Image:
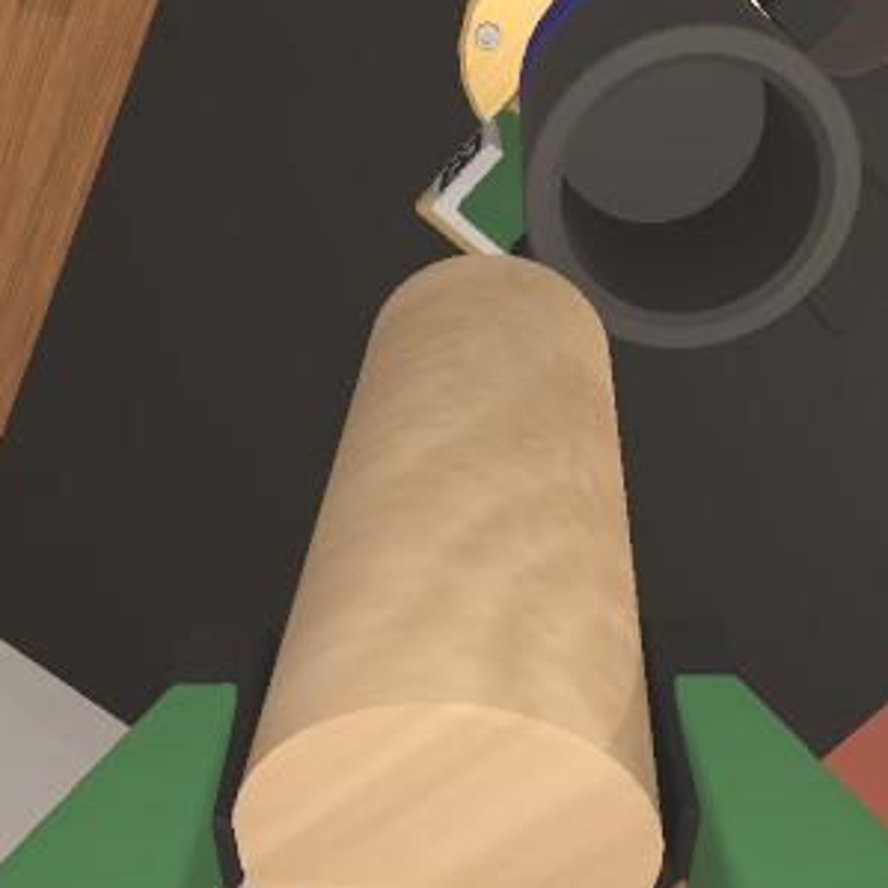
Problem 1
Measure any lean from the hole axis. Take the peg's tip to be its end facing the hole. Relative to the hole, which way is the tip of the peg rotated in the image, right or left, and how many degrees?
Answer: Right, 2 degrees
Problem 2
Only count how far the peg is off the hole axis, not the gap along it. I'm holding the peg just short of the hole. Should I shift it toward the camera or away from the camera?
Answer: I should shift it toward the camera.
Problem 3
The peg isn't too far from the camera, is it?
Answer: Yes, it is.
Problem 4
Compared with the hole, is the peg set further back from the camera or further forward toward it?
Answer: Further back
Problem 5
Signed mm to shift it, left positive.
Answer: -29 mm
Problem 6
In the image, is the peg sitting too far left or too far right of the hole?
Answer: Left
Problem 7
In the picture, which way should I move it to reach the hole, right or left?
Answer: right
